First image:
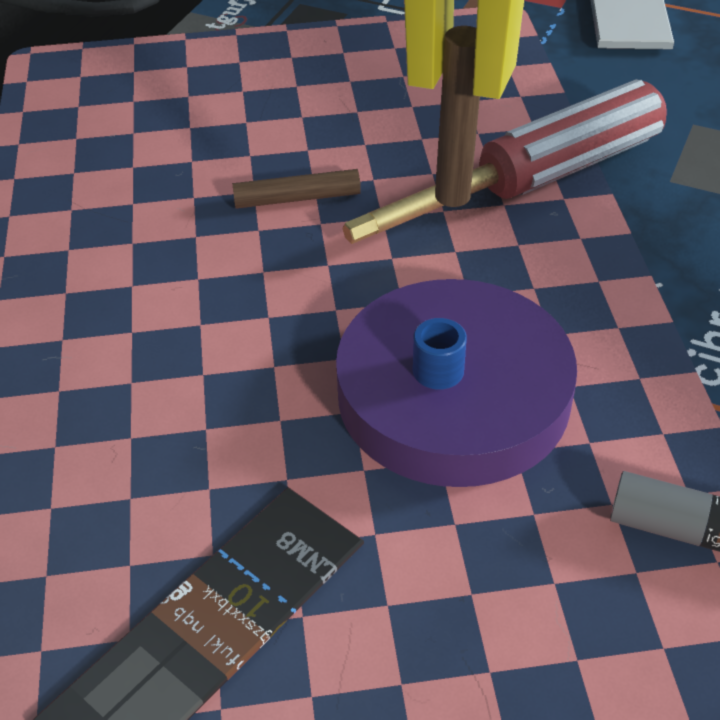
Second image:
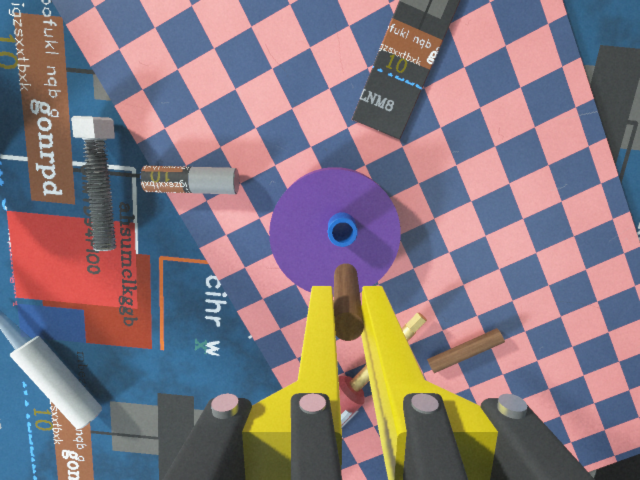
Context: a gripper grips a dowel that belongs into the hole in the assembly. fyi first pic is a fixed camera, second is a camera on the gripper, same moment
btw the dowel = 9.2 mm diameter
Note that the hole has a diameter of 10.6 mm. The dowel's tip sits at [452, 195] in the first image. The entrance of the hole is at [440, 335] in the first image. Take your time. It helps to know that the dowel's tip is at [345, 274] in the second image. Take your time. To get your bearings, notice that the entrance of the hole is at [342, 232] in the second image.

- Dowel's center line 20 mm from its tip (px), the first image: [457, 130]
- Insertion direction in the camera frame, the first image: [0.02, 0.68, 0.73]
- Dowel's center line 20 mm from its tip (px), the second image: [346, 293]
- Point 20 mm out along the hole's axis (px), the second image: [343, 242]
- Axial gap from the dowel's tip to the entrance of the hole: 45.6 mm
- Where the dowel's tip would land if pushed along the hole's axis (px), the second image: [342, 244]
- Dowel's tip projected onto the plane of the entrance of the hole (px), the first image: [445, 321]
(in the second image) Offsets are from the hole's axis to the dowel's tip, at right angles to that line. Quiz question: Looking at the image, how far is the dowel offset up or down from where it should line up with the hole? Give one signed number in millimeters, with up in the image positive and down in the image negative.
-6.1 mm
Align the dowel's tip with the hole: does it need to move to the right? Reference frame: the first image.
No
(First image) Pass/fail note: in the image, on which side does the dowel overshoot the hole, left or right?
Right
